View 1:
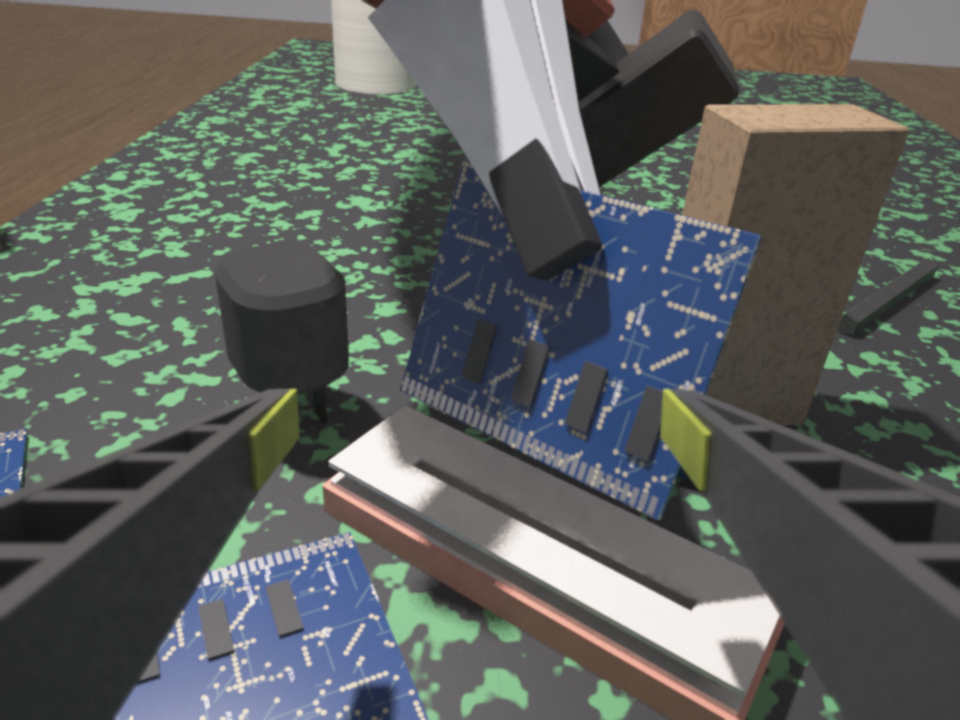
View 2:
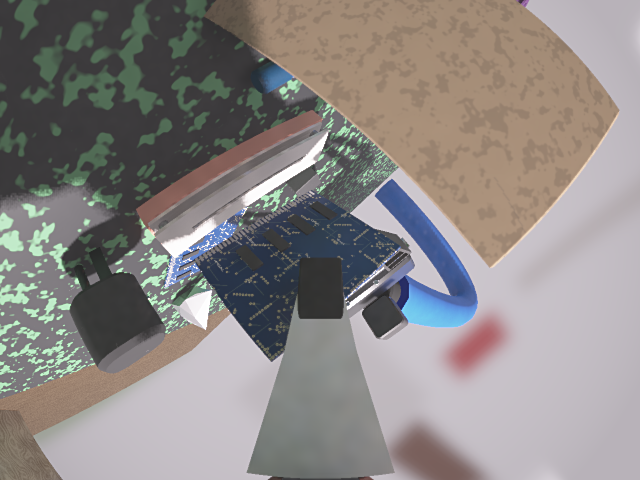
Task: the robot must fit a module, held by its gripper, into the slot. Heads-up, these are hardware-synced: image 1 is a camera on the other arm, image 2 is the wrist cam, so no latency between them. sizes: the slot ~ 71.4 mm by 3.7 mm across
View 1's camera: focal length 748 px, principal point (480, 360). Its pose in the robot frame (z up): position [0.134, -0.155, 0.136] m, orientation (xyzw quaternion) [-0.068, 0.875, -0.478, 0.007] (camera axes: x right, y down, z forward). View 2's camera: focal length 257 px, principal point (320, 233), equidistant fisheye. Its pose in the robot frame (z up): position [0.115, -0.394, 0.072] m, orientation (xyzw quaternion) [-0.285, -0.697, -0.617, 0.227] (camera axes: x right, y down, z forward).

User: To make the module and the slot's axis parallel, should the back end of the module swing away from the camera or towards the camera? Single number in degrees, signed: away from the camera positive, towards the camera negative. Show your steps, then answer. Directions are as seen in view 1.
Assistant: If it were straight, the module would be seen about 51° from end-on
It's seen about 74° from end-on
Its back end leans 74 - 51 = 23° away from the camera, so its leading end points towards the camera
Final answer: -23

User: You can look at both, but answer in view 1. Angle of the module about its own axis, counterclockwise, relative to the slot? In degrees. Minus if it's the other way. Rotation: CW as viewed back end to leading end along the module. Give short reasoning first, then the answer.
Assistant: Across its leading end, its midline runs from (405, 392) to (653, 516)
Matched to the slot, that would run from (396, 393) to (659, 513)
So it's rolled about 6° clockwise
Final answer: -6

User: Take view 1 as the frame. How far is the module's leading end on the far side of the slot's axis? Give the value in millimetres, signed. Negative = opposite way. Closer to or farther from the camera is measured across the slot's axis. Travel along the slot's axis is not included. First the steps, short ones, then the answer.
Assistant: View 1: leading end at (515, 447), slot at (542, 524)
View 2: leading end at (257, 221), slot at (252, 189)
Let g be the gap along the axis, d the offset away from view 1's camera, and s the offset to the right in view 1
s ≈ -7.8 mm
In view 1 it looks 15.2 mm out along the axis: 0.71 g + 0.7 d + 0.02 s = 15.2
In view 2 it looks 12.9 mm out along the axis: 0.91 g - 0.42 d - 0.05 s = 12.9
Solving: g = 16.3 mm, d = 5.4 mm
Final answer: 5.4
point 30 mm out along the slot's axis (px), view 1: (557, 416)
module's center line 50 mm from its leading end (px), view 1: (586, 223)
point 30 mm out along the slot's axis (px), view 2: (290, 232)
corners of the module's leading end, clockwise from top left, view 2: (195, 257), (309, 190), (309, 193), (196, 260)
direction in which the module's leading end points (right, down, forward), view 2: [-0.70, -0.51, 0.51]
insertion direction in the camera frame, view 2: [-0.67, -0.73, 0.14]
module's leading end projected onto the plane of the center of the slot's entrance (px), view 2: (237, 197)
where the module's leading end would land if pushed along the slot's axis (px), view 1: (510, 503)
